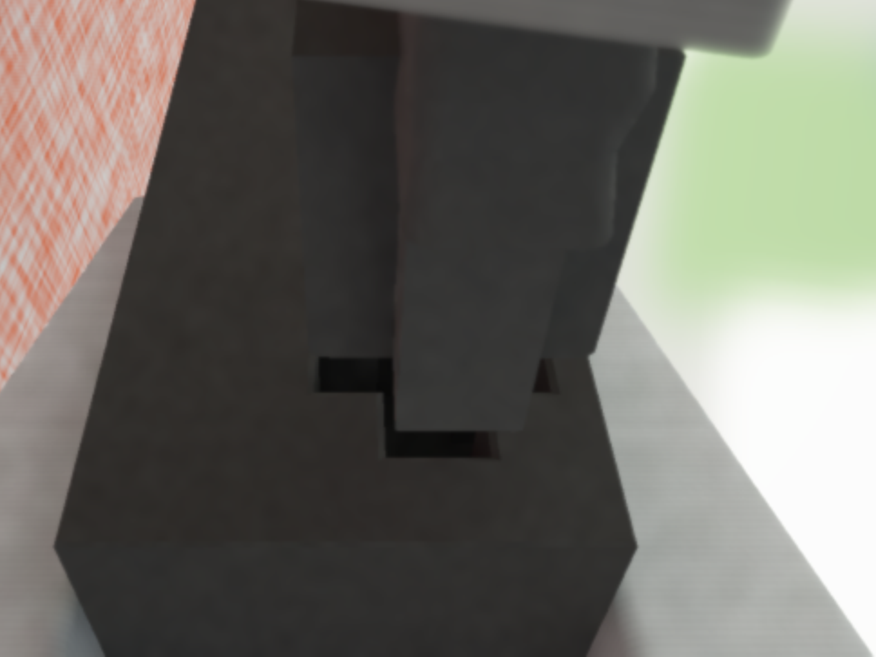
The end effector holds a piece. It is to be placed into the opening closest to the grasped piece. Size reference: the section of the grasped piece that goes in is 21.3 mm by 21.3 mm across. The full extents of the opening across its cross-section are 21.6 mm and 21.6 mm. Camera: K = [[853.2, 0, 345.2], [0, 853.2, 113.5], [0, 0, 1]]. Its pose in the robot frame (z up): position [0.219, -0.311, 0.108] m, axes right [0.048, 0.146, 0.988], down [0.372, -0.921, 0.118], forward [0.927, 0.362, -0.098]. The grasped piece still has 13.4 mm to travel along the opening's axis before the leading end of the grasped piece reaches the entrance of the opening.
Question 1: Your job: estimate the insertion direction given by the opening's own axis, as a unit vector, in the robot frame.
[0.87, -0.49, 0.03]
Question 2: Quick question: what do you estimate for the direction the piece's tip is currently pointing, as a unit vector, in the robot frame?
[0.88, -0.47, 0.03]
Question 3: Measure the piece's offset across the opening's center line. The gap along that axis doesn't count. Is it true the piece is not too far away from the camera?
Yes
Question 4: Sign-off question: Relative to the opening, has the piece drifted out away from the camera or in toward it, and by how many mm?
In toward the camera, 6.3 mm
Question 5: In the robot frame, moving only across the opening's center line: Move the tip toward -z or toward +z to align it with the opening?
-z
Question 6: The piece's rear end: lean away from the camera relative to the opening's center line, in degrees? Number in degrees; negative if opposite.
-1
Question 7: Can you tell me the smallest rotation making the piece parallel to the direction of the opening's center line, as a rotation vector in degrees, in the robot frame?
[0, 0, -1]
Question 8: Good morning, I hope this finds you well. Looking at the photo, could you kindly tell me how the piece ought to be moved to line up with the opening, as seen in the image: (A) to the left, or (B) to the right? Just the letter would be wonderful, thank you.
A
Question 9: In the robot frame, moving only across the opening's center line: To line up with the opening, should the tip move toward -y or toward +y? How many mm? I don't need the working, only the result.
+y, 5.5 mm
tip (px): (445,312)
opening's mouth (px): (429,346)
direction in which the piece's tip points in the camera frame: [0.01, 0.77, 0.64]
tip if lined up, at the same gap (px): (439,251)
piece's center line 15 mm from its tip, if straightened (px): (461,173)
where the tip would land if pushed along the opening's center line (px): (434,407)
